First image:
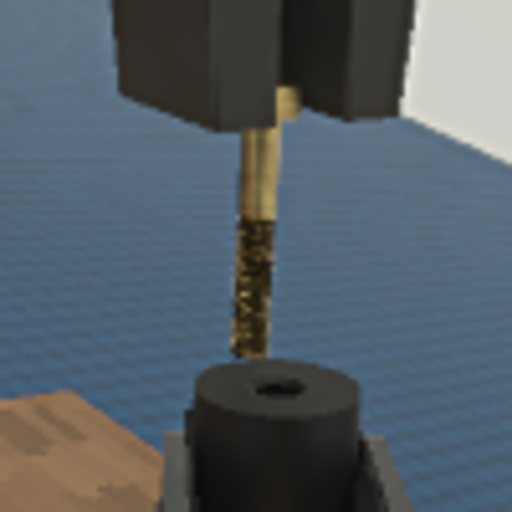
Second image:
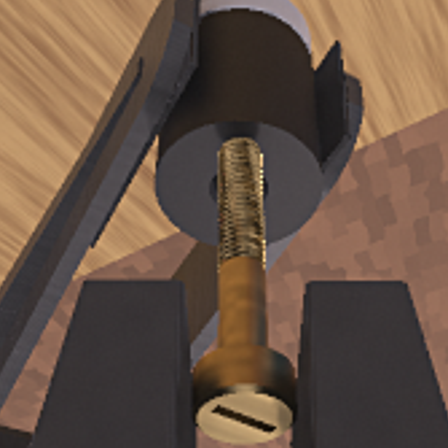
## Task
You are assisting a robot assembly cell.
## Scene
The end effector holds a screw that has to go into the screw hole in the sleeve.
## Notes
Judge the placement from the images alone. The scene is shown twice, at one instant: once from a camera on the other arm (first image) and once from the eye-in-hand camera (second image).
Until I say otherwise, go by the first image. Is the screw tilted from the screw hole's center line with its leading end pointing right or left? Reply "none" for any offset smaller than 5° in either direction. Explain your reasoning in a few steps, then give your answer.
Leading end at (249, 354)
20 mm back along its center line: (259, 161)
If it were straight, that would be at (257, 161)
The difference has a component of 2.2 px right
At about 10.11 px/mm, that's 2.2 / 10.11 = 0.2 mm
Its tail end leans asin(0.2 / 20) = 1° that way, so its leading end points left
Final answer: none
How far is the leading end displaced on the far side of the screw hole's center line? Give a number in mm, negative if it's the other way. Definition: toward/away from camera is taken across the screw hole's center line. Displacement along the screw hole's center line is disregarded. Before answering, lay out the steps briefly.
The first image: leading end at (249, 354), screw hole at (277, 386)
The second image: leading end at (239, 153), screw hole at (238, 189)
Let g be the gap along the axis, d the offset away from the first image's camera, and s the offset to the right in the first image
s ≈ -3.0 mm
In the first image it looks 3.1 mm out along the axis: 0.94 g + 0.34 d = 3.1
In the second image it looks -3.3 mm out along the axis: 0.67 g - 0.63 d + 0.39 s = -3.3
Solving: g = 1.5 mm, d = 5.0 mm
Final answer: 5.0
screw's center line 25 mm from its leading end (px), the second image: (243, 378)
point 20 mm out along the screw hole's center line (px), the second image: (238, 353)
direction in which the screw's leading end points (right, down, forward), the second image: [-0.01, -0.79, 0.61]
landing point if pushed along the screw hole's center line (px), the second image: (240, 142)
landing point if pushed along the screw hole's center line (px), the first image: (248, 368)
